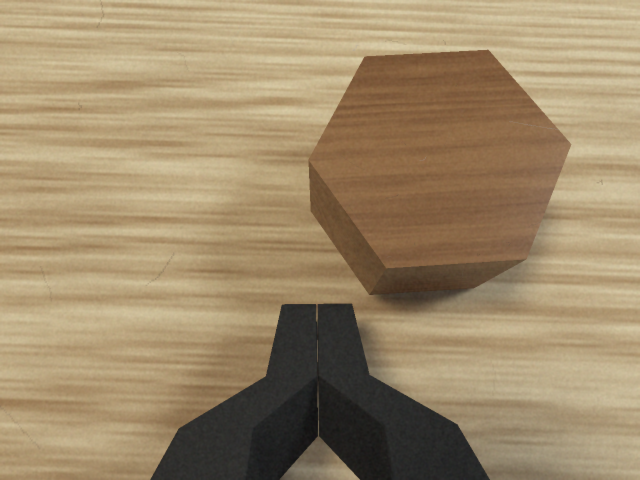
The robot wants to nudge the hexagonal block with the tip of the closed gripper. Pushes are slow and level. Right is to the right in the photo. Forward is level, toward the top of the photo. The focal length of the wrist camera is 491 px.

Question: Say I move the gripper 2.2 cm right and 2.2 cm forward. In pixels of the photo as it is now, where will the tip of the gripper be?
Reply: (397, 251)

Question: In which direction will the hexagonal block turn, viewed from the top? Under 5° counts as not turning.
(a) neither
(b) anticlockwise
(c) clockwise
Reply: b

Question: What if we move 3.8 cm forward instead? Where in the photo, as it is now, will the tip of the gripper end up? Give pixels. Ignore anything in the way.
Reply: (317, 194)
